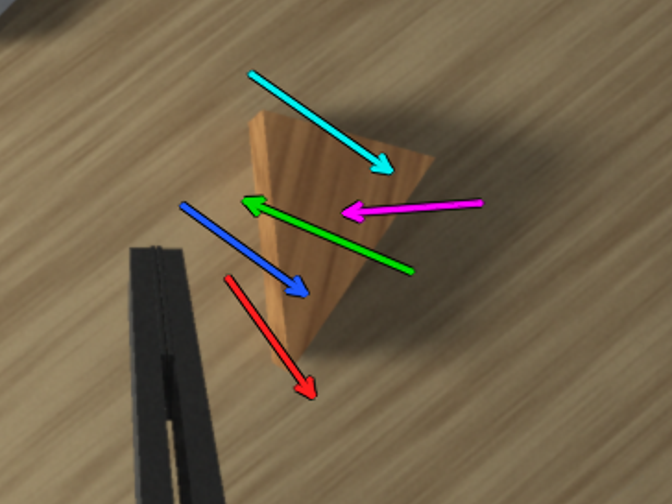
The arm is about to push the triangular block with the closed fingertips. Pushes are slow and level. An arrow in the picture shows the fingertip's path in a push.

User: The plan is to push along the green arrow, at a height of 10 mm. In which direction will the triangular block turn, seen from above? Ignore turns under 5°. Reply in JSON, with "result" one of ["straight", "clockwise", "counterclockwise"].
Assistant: {"result": "clockwise"}
